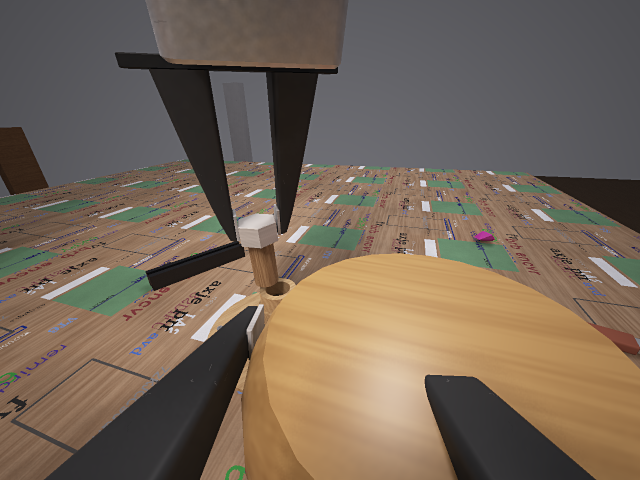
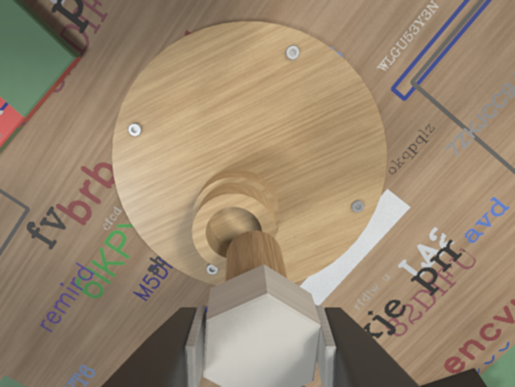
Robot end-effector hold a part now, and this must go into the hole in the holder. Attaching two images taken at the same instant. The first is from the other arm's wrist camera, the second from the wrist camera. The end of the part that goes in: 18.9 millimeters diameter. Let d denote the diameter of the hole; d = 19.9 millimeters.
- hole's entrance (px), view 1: (277, 288)
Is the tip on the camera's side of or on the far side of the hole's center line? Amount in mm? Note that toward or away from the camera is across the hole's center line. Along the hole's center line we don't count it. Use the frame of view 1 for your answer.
far side, 5 mm
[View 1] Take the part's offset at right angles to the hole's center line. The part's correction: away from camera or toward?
Toward the camera.
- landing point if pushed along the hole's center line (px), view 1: (267, 286)
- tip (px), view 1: (267, 280)
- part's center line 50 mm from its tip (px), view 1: (257, 223)
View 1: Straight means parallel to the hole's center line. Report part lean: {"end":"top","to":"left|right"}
{"end":"top","to":"left"}
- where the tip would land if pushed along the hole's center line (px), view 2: (254, 248)
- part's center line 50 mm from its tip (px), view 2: (261, 346)
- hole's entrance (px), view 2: (233, 233)
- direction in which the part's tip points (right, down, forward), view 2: [-0.05, -0.29, 0.95]
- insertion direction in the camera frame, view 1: [0.02, 0.90, 0.43]
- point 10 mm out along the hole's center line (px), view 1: (276, 277)
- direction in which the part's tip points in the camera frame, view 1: [0.05, 0.89, 0.46]
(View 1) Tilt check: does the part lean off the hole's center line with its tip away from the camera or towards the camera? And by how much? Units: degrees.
away, 1 deg
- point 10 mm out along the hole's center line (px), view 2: (232, 245)
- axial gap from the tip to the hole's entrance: 6 mm
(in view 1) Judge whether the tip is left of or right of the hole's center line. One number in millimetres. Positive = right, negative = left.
-8
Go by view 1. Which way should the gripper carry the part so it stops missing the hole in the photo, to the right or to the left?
It should carry it to the right.
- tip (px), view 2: (254, 256)
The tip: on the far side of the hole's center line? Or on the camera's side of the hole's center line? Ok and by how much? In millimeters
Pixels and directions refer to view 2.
far side, 5 mm
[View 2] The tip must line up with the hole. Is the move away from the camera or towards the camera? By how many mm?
towards, 5 mm
